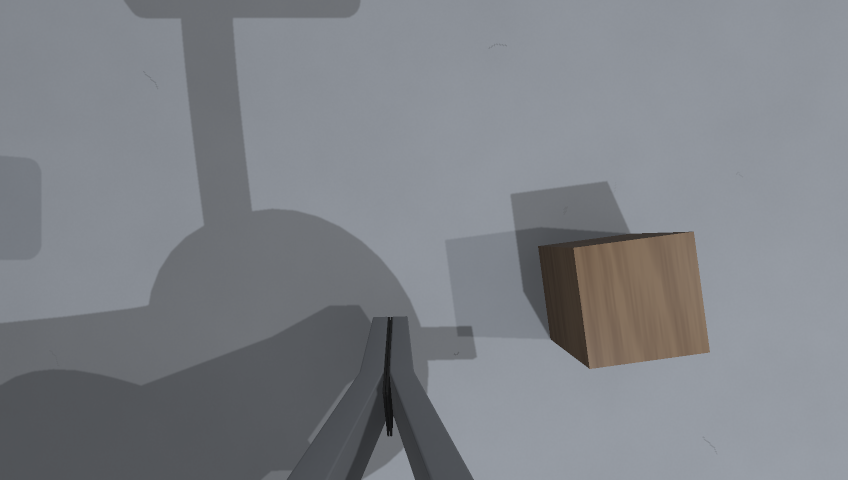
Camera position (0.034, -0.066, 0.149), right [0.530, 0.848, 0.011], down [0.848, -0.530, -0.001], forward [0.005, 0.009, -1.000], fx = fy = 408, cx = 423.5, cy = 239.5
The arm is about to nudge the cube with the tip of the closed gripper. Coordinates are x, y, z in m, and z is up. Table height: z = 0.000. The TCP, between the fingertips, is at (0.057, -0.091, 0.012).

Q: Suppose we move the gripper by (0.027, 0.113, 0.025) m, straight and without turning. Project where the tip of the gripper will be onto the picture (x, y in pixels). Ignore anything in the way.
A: (784, 226)

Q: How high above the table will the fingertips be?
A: 0.037 m

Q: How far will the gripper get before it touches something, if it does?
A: About 0.052 m
